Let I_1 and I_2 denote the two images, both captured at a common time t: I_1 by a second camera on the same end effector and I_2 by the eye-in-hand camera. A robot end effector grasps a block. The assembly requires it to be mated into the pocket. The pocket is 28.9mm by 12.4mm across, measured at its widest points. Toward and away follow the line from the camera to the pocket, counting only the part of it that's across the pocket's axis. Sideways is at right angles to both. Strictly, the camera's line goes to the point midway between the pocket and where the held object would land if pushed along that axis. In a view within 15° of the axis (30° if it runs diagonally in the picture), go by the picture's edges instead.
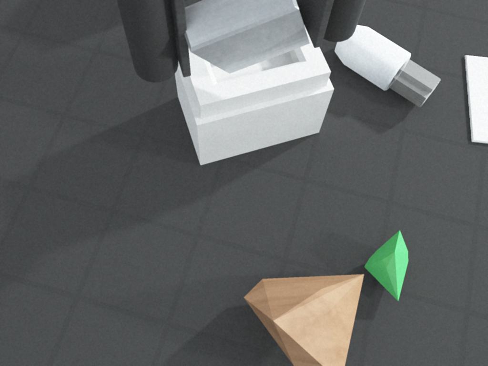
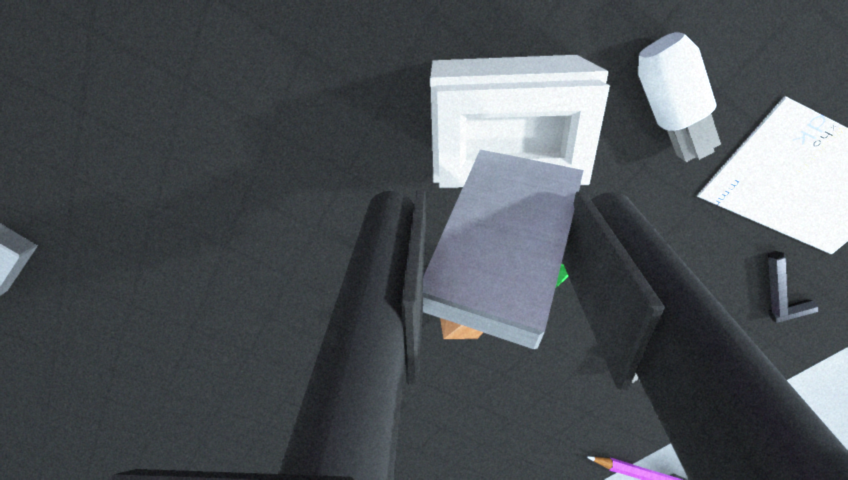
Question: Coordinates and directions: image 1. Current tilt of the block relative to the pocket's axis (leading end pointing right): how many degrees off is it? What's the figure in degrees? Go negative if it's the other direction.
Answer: 10
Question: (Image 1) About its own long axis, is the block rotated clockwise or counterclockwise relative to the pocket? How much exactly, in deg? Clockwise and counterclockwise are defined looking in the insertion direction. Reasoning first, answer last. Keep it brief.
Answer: Across its leading end, its midline runs from [227, 58] to [302, 29]
Matched to the pocket, that would run from [227, 59] to [302, 28]
So it's rolled about 2° clockwise
Final answer: clockwise, 2°
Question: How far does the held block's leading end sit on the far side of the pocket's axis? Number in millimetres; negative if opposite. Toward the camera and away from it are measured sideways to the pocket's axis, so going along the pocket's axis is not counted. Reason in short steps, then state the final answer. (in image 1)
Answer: Image 1: leading end at [264, 43], pocket at [253, 54]
Image 2: leading end at [528, 170], pocket at [517, 140]
Let g be the gap along the axis, d the offset away from image 1's camera, and s the offset to the right in image 1
s ≈ 3.3 mm
In image 1 it looks 3.4 mm out along the axis: 0.61 g + 0.79 d - 0.01 s = 3.4
In image 2 it looks 8.3 mm out along the axis: 0.37 g - 0.57 d + 0.73 s = 8.3
Solving: g = 10.3 mm, d = -3.6 mm
Final answer: -3.6
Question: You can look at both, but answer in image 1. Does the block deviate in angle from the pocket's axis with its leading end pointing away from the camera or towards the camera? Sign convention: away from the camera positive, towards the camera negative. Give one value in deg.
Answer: 30
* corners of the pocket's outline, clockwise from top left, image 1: [205, 49], [287, 30], [300, 58], [216, 79]
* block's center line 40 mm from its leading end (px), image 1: [240, 14]
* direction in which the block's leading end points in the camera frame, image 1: [0.19, -0.10, 0.98]
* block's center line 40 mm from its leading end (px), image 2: [483, 301]
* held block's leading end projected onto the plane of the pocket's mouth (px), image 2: [521, 156]
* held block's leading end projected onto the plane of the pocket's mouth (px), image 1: [262, 64]
